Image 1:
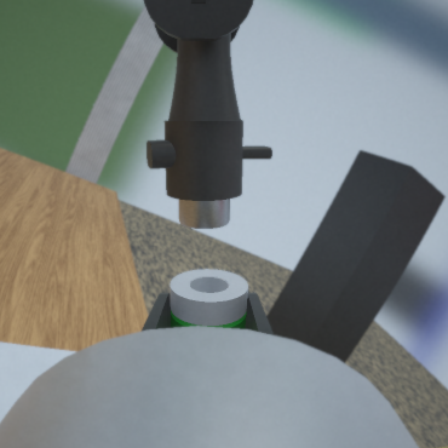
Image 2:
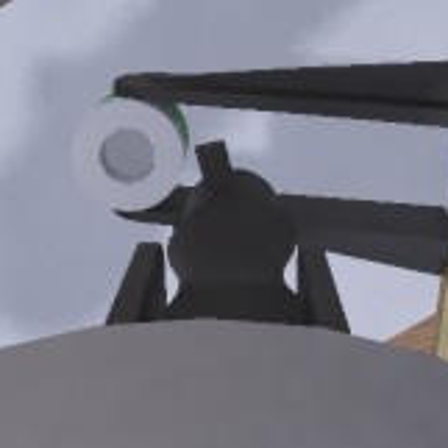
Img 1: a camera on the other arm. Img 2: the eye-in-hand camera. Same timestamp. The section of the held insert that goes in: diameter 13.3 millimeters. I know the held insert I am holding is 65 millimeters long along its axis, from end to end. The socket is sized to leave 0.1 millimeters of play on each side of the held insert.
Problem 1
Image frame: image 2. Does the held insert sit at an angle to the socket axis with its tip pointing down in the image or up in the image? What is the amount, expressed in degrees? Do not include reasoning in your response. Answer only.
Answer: up, 1°

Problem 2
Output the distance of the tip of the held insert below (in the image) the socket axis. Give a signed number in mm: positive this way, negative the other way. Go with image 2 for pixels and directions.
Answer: 3.1

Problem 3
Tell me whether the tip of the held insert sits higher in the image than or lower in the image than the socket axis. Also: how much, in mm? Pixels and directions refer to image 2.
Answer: lower, 3.1 mm

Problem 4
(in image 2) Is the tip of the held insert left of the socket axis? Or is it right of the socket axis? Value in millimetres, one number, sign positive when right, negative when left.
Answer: 26.0

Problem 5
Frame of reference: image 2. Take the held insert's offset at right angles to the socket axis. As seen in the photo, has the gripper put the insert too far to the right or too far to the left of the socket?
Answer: It has put it too far to the right.

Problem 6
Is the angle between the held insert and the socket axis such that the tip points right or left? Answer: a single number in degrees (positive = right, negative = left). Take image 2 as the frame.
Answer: 0
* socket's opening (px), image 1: [209, 284]
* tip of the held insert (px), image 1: [204, 222]
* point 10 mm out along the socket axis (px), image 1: [209, 257]
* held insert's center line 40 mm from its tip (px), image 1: [203, 66]
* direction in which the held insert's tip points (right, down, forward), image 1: [0.00, 0.91, 0.41]
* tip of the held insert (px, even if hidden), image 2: [233, 202]
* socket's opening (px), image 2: [127, 156]
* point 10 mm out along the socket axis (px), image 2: [122, 166]
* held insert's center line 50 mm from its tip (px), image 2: [230, 296]
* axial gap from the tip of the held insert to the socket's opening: 29.7 mm
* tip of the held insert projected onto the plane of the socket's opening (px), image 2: [234, 168]
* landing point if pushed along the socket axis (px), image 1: [202, 321]
